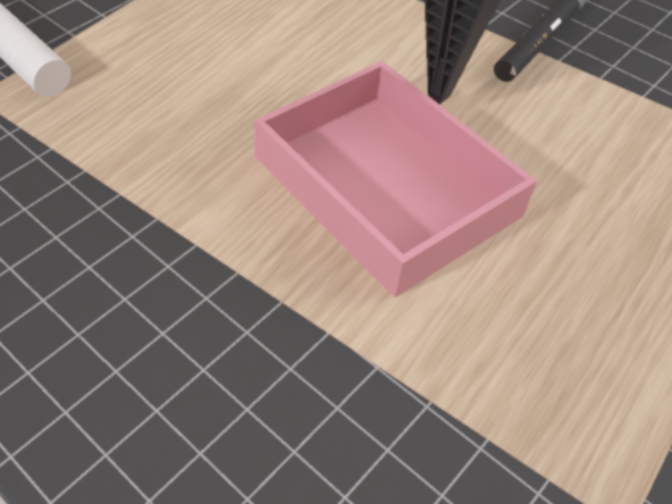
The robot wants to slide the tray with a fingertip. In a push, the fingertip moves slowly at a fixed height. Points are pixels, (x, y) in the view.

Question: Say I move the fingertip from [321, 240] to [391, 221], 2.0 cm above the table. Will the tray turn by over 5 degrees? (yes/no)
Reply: yes

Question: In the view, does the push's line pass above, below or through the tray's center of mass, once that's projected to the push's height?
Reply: Below it

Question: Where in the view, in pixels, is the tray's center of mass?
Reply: [386, 174]
